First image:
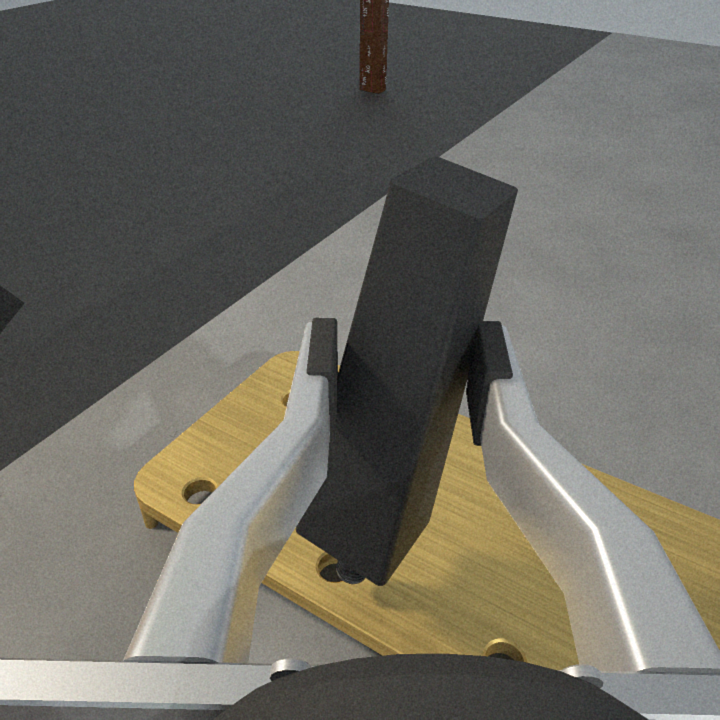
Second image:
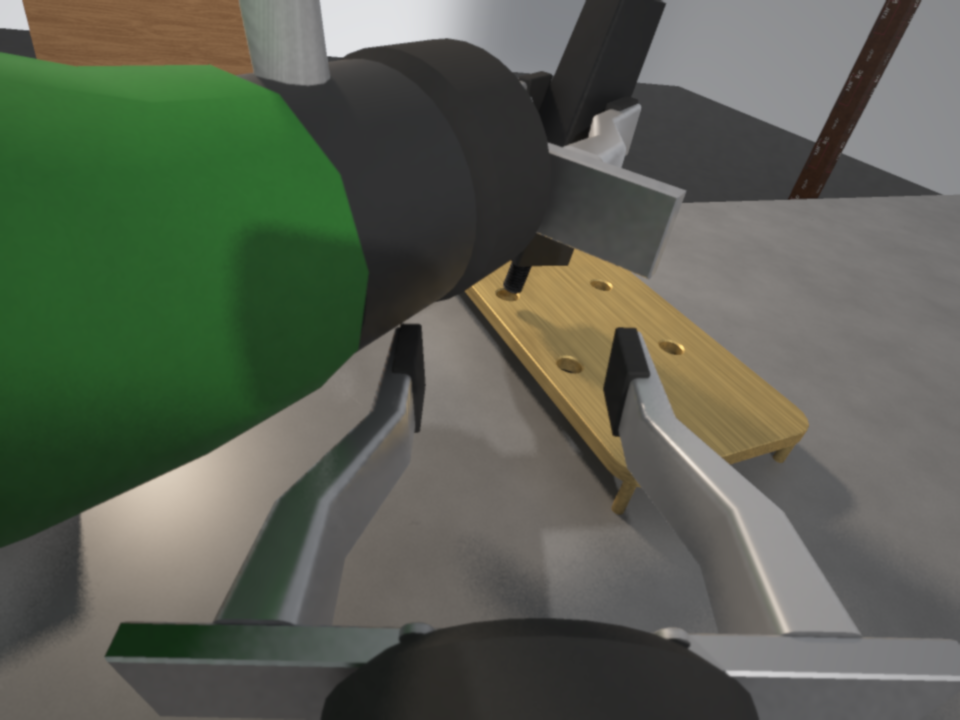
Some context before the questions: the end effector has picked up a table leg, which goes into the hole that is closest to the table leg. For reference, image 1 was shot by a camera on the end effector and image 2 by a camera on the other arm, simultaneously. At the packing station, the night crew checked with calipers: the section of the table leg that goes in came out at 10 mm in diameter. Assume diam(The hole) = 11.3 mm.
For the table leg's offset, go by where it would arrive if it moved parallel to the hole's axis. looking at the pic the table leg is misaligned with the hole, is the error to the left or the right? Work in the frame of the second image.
to the right
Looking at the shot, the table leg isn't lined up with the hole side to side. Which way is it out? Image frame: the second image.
Right
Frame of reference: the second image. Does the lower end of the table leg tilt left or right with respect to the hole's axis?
left
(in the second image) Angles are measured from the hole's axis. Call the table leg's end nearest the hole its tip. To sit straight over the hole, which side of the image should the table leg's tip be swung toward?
Right
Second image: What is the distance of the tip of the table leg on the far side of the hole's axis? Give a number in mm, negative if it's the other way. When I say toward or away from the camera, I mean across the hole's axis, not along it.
-9.7
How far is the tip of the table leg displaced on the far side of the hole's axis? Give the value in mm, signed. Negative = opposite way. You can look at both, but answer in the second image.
-9.7
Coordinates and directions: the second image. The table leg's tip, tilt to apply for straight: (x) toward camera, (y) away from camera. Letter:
x
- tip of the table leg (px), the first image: [351, 570]
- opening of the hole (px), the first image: [335, 565]
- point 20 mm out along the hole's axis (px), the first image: [334, 526]
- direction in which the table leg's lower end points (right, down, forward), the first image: [-0.16, 0.76, 0.62]
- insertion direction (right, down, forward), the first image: [-0.01, 0.78, 0.62]
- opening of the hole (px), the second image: [507, 294]
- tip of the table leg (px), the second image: [512, 287]
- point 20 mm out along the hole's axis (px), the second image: [515, 258]
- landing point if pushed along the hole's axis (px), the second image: [508, 304]
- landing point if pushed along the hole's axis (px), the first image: [351, 588]
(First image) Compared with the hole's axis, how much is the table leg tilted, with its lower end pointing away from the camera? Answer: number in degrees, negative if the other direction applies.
+1
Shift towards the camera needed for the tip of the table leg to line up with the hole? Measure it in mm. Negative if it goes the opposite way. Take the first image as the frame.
-8.4
